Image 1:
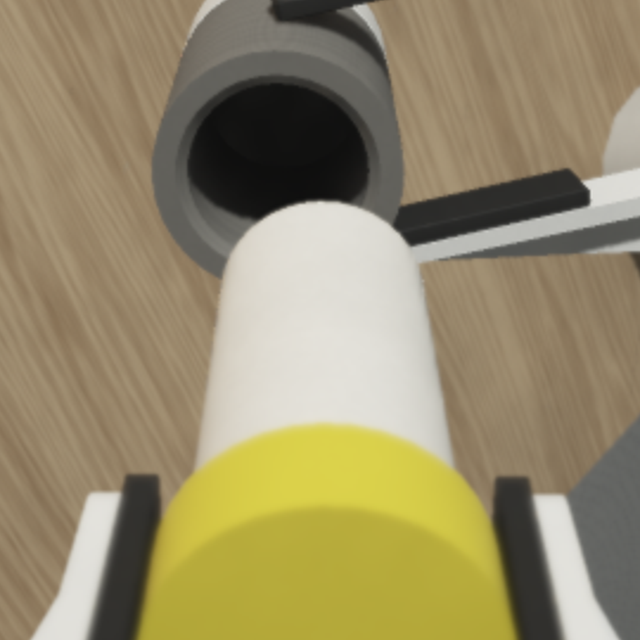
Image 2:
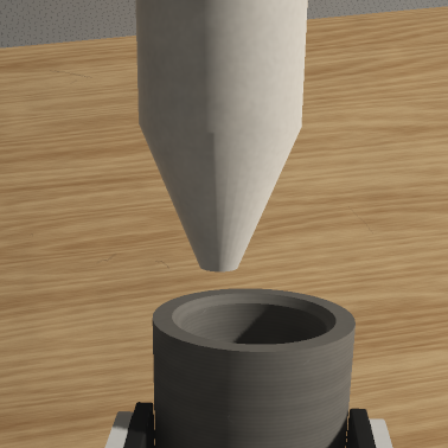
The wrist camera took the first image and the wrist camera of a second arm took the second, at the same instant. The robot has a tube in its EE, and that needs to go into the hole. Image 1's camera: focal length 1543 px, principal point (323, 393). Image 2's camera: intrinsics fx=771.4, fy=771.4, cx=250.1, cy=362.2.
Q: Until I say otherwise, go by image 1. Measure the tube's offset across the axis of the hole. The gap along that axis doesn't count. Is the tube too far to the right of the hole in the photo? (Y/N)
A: Y
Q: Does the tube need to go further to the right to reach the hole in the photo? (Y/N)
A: N
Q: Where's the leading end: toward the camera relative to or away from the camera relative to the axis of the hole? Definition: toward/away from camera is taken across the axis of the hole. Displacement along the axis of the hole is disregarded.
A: Away
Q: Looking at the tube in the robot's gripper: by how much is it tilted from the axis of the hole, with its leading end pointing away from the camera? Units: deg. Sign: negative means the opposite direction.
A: 0
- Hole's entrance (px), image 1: (278, 176)
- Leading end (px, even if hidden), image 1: (321, 234)
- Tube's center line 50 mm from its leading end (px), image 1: (324, 453)
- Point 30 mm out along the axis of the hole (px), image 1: (271, 276)
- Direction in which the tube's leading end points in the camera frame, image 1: [-0.01, -0.44, 0.90]
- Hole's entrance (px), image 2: (254, 316)
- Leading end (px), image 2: (218, 267)
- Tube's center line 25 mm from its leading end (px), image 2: (221, 64)
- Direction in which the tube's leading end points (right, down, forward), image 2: [-0.03, 0.93, 0.37]
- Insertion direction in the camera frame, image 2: [-0.03, 0.93, 0.37]
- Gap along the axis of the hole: 8.0 mm
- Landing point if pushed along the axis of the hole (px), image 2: (218, 324)
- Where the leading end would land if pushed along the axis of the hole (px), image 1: (321, 210)
